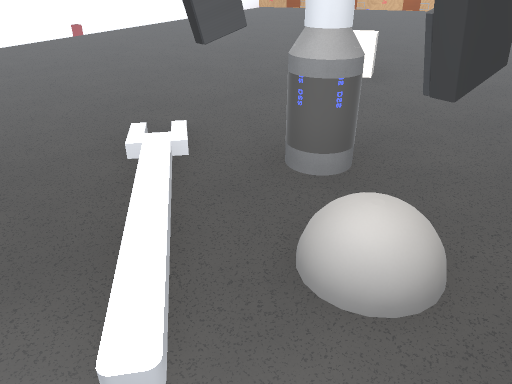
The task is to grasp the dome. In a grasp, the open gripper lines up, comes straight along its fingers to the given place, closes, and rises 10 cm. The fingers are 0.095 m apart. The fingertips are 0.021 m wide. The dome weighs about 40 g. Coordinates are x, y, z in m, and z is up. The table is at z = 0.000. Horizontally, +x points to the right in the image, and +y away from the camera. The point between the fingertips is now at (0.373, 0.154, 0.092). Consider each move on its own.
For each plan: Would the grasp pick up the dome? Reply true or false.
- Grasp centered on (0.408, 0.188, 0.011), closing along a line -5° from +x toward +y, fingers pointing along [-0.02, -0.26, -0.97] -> false
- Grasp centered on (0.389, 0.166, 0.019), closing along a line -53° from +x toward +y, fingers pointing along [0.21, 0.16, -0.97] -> false
